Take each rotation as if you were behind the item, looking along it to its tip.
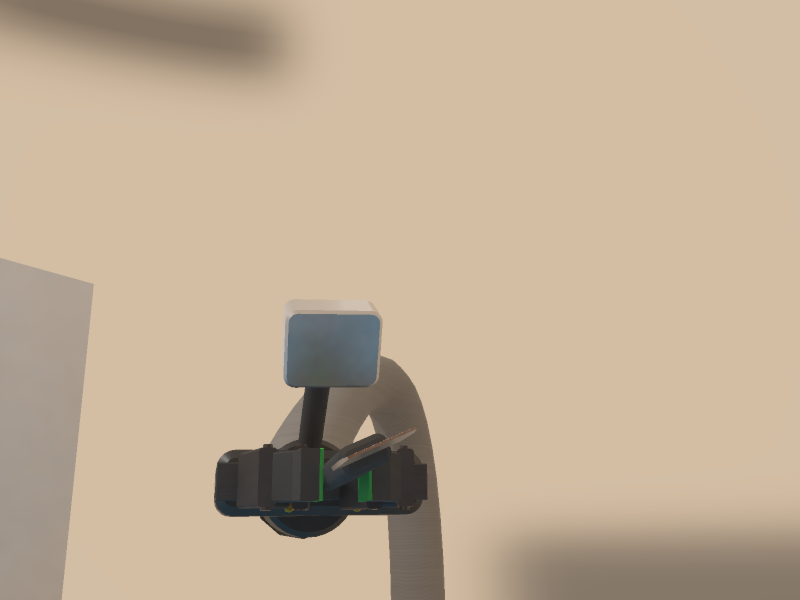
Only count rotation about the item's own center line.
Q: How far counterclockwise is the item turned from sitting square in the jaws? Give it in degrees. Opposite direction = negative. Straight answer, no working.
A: -23.5
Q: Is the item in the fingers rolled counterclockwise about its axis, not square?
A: no
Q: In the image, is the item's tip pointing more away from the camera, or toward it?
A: toward
